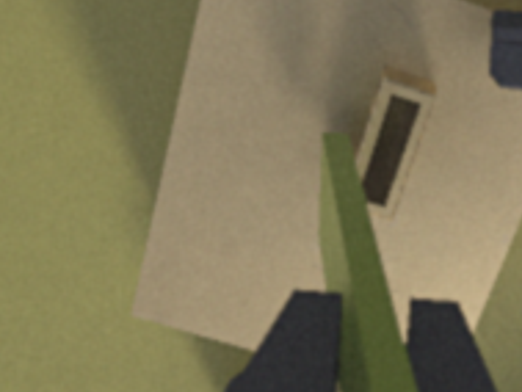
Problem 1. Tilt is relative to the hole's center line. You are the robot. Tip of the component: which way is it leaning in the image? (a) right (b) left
b

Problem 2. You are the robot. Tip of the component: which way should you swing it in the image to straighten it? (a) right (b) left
a

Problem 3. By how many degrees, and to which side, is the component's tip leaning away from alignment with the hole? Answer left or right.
8.7 degrees, left

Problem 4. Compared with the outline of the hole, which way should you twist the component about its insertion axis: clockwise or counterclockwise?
Twist it clockwise.

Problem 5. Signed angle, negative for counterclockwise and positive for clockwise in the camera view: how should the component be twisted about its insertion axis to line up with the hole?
14.1°

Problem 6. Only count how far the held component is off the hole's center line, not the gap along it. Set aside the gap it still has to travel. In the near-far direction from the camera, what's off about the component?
It's too far from the camera.

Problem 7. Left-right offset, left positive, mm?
7.9 mm

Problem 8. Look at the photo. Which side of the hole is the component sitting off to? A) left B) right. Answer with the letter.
A
